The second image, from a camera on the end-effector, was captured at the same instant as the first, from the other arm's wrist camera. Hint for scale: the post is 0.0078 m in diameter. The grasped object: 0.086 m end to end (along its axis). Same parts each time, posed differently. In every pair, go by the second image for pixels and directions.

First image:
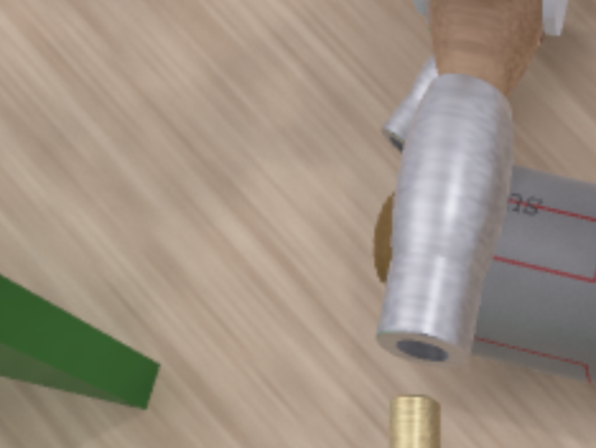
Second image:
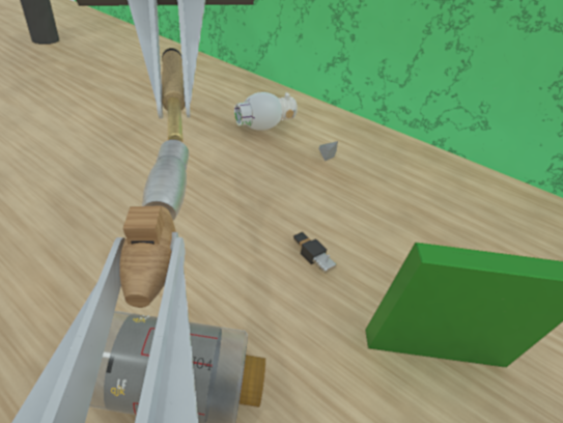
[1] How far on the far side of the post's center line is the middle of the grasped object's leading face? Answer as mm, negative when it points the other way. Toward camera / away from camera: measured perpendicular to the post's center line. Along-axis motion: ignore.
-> 1.3

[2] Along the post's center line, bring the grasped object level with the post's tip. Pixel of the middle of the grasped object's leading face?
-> (174, 142)

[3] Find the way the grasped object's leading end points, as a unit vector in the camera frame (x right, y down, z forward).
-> [0.01, -0.72, 0.70]

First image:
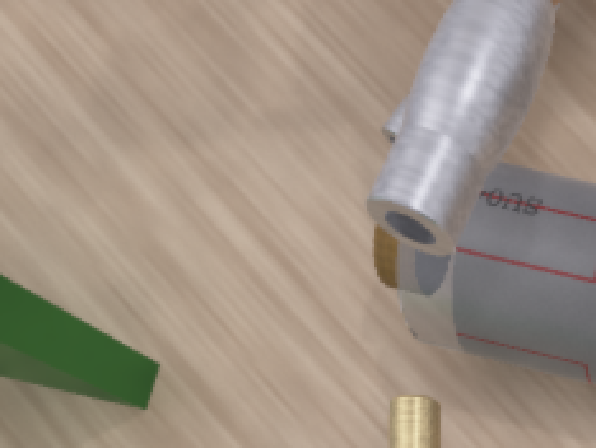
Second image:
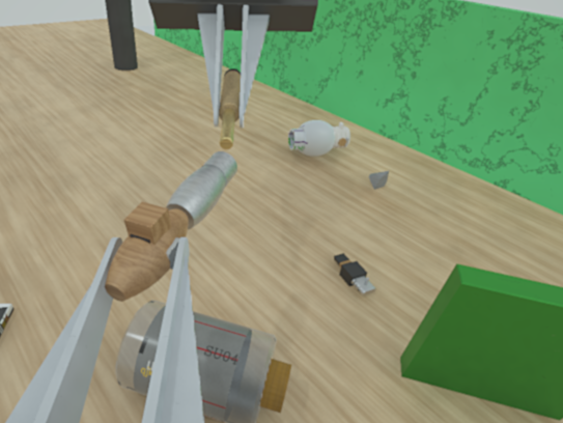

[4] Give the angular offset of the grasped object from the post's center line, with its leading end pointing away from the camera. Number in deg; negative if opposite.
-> -4

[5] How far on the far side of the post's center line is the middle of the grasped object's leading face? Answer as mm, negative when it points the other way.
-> -3.4

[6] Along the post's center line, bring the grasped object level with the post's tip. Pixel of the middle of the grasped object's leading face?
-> (226, 138)

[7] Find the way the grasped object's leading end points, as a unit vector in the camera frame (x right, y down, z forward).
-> [0.39, -0.61, 0.69]
